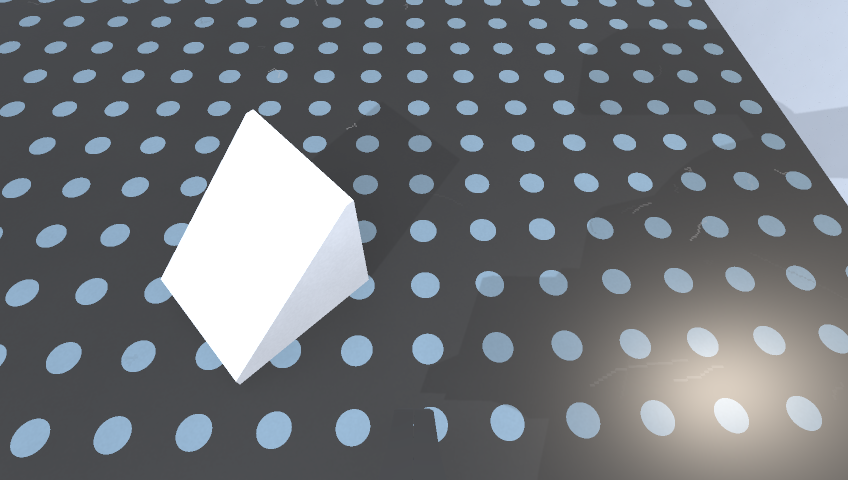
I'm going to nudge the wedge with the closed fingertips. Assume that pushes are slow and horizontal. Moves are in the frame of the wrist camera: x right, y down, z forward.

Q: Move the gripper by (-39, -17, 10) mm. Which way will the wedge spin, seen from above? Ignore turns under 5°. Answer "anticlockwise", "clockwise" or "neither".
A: clockwise
